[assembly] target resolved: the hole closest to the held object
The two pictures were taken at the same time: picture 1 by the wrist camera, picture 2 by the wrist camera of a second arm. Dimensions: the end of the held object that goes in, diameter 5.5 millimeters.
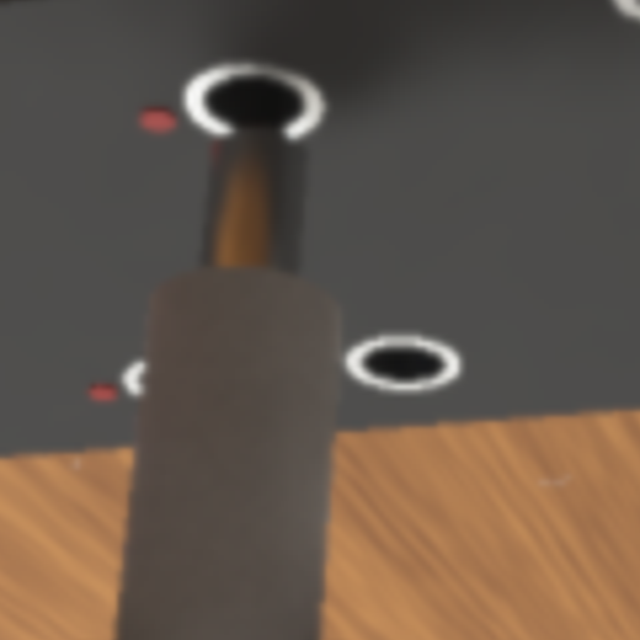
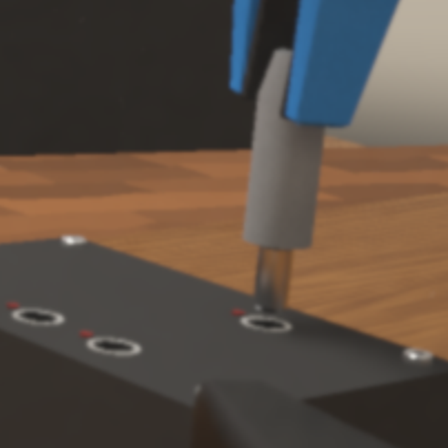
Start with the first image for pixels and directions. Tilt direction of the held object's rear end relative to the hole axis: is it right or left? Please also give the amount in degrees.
0°
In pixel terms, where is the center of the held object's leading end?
x=260, y=140
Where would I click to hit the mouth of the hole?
x=254, y=103
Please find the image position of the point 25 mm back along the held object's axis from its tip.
x=225, y=551
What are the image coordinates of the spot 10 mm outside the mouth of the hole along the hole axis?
x=242, y=256
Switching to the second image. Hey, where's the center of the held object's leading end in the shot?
x=269, y=309
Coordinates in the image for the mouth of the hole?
x=266, y=324
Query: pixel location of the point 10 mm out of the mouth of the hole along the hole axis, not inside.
x=273, y=262
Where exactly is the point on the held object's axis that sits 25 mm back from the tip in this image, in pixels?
x=287, y=153
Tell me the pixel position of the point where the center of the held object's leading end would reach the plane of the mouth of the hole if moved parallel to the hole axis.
x=267, y=324
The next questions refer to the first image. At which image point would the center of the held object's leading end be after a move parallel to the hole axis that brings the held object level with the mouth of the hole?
x=263, y=104
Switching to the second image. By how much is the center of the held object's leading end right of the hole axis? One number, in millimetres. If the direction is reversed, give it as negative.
0.3
